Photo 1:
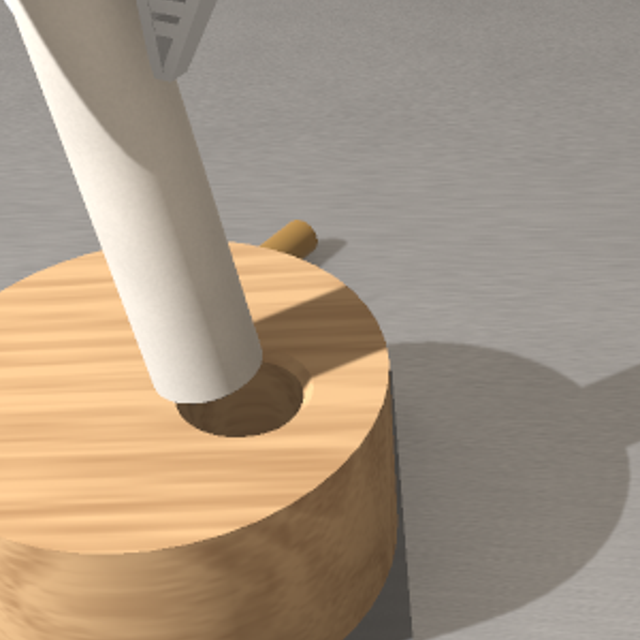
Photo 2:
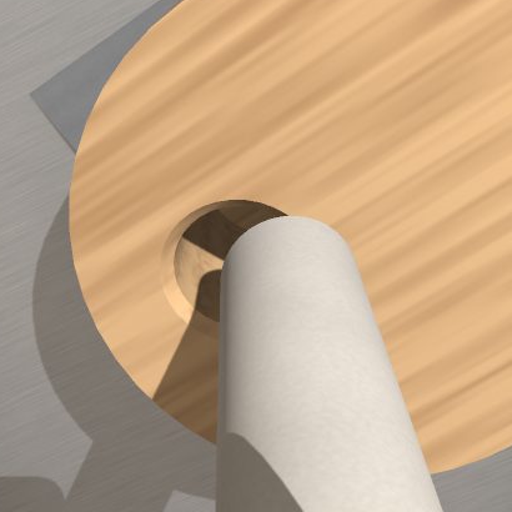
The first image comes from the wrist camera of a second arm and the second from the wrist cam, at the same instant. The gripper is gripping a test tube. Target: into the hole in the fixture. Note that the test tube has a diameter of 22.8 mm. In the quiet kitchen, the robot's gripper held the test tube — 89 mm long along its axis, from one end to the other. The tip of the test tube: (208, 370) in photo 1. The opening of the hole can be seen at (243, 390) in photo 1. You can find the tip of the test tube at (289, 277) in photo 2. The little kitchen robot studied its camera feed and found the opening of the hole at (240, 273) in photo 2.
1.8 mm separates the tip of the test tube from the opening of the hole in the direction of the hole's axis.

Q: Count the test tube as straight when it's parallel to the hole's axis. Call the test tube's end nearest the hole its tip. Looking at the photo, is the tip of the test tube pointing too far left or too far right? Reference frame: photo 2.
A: It's pointing too far left.

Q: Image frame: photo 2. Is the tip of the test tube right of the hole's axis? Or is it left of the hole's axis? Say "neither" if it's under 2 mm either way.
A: right

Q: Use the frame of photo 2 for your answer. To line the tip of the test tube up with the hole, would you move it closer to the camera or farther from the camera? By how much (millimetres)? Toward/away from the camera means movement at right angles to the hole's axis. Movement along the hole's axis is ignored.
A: farther, 2.0 mm

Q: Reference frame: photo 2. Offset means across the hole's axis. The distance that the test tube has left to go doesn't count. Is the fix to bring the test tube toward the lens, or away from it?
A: Away from the lens, 2.0 mm.

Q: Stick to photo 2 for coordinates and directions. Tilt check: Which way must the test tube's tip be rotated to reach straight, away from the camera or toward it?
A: The tip must be rotated 5.6° toward the camera.
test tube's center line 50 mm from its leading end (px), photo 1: (134, 155)
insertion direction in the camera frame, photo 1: [0.14, 0.83, 0.53]
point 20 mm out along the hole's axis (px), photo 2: (223, 338)
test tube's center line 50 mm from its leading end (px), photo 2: (318, 464)
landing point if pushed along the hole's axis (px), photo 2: (289, 272)
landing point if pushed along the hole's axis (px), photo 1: (209, 377)

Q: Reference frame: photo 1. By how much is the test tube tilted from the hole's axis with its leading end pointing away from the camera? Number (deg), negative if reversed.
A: -2.8

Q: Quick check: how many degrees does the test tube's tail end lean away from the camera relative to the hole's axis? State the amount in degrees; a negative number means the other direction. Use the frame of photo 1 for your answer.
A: 2.8
